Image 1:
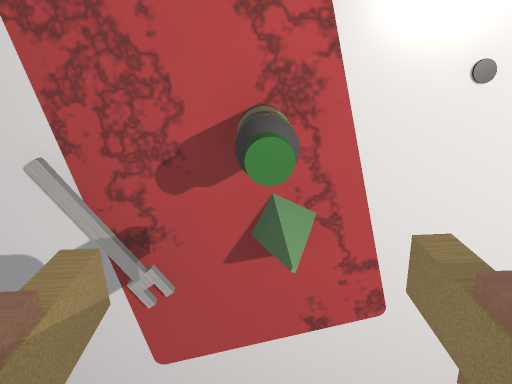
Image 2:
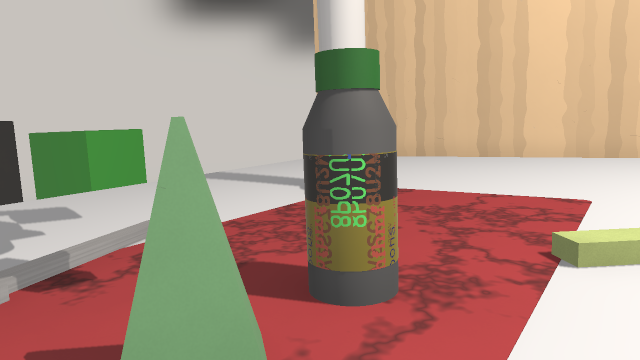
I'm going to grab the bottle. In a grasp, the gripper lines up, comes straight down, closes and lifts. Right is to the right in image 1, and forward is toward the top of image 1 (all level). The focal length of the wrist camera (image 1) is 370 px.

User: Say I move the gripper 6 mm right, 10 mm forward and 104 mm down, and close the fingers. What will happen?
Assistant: It's held firmly, and lifts cleanly.

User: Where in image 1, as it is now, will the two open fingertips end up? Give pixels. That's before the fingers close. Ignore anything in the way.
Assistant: (182, 160) and (346, 153)
